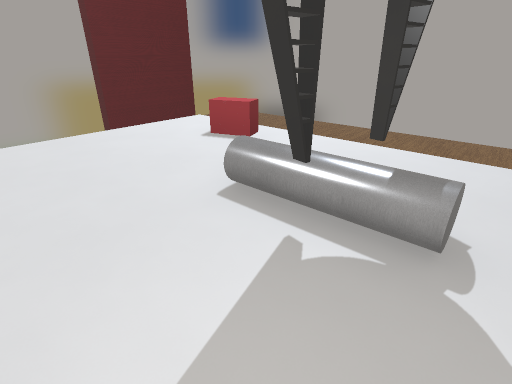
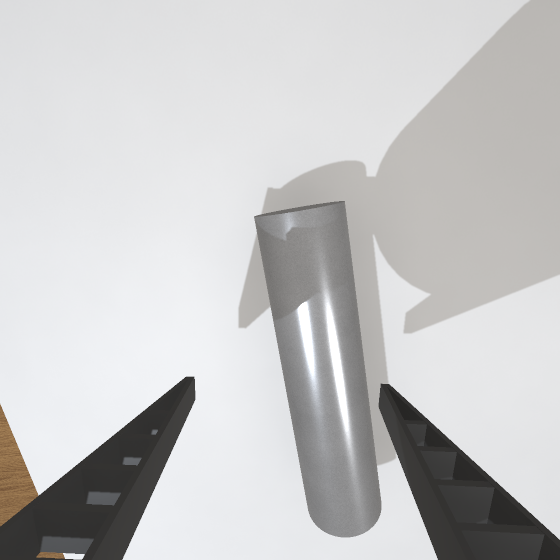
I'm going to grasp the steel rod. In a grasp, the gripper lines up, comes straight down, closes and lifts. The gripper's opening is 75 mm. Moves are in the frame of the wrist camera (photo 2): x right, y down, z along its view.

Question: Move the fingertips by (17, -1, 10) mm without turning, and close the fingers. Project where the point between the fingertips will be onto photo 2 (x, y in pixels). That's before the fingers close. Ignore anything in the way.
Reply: (325, 382)

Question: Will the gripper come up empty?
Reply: Yes.

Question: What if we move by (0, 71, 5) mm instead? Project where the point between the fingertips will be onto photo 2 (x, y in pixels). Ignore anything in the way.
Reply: (286, 556)
